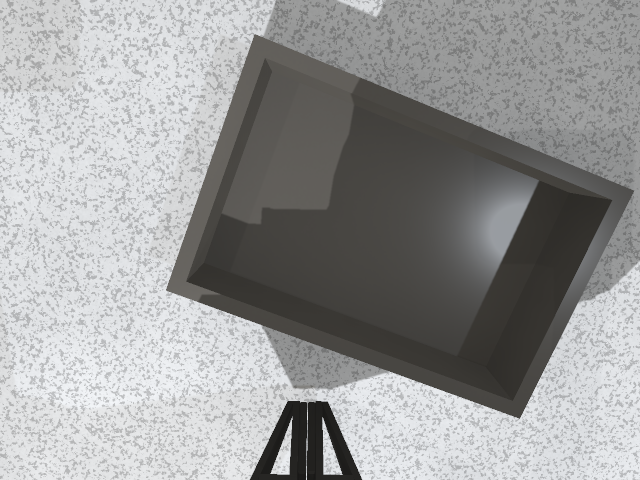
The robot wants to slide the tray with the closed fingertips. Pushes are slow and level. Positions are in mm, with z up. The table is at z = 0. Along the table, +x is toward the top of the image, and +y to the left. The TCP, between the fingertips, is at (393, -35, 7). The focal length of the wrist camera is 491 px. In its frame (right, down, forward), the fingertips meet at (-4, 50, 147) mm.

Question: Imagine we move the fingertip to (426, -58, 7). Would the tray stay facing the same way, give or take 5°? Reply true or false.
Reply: false
